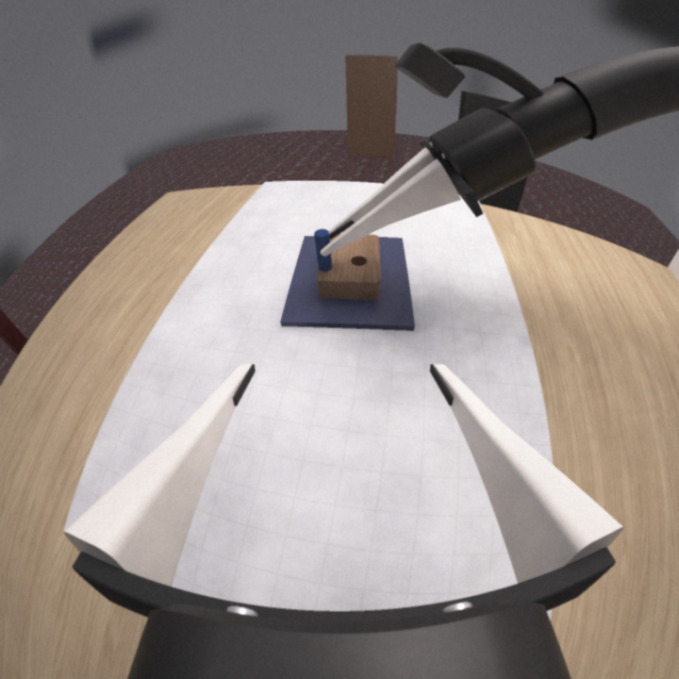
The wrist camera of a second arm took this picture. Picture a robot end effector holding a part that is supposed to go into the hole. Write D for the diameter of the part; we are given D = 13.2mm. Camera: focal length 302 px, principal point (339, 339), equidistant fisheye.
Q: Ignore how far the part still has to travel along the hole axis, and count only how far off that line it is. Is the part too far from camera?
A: No
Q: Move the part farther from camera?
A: Yes
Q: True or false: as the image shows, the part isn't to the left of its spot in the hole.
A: False
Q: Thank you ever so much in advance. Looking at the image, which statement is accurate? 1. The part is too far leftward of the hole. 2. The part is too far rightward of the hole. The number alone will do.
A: 1
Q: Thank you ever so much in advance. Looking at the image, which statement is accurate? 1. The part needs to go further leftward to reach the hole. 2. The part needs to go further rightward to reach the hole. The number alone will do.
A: 2
